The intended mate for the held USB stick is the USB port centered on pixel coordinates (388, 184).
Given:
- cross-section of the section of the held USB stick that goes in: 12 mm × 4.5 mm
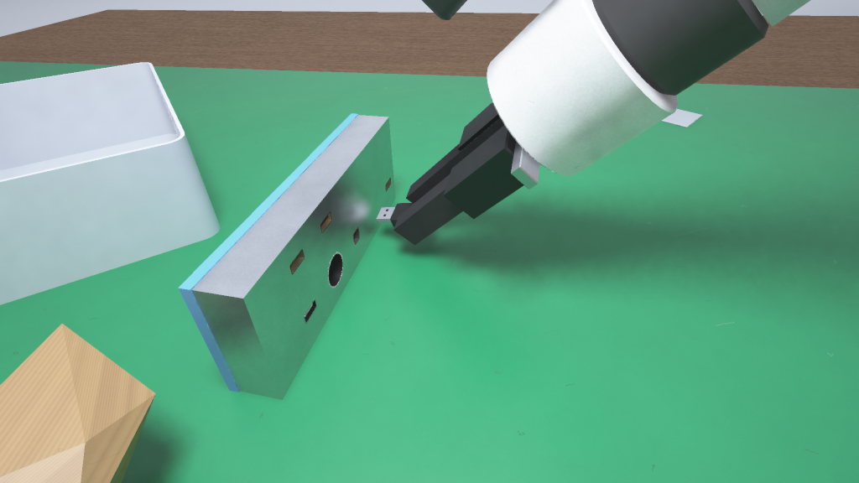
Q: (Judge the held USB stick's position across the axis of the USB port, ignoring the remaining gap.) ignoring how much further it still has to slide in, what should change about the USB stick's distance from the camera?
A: make it farther
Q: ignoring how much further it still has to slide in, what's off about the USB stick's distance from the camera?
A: it's too close
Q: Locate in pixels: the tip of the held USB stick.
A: (379, 215)
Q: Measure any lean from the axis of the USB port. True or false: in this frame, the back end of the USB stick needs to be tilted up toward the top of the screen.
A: False
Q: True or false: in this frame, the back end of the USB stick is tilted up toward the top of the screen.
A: True
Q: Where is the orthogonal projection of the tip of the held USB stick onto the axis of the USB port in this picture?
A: (394, 185)
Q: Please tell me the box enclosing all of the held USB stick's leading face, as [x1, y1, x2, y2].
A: [375, 207, 383, 223]
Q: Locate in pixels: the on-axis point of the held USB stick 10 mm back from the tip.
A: (392, 215)
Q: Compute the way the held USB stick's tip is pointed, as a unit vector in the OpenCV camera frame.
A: [-0.93, -0.01, 0.36]
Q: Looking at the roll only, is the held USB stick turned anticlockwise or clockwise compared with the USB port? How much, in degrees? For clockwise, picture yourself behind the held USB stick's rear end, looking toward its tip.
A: Unclear from this view: somewhere between 3° anticlockwise and 31° anticlockwise. I'd look again from closer, or from another side.
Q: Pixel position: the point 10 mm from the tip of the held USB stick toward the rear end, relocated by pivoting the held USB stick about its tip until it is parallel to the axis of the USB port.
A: (393, 216)
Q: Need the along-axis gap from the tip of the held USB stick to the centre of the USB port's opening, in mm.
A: 4.9
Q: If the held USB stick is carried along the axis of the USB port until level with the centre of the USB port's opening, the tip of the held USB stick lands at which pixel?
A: (373, 214)
